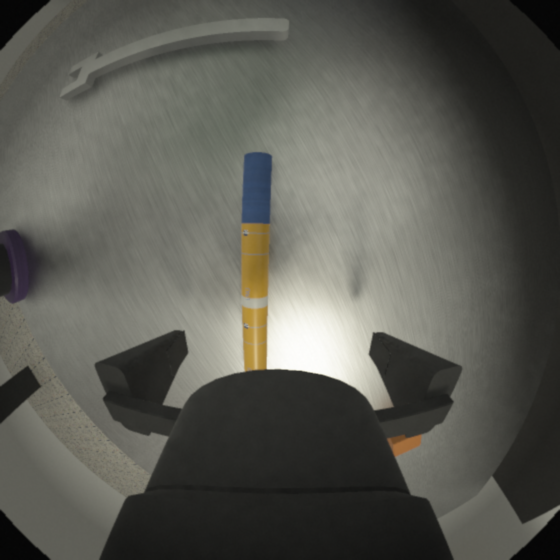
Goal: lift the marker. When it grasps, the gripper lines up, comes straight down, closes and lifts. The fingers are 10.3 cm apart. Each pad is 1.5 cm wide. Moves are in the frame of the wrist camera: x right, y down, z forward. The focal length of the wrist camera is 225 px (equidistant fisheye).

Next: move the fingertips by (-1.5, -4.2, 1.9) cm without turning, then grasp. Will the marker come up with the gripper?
Yes
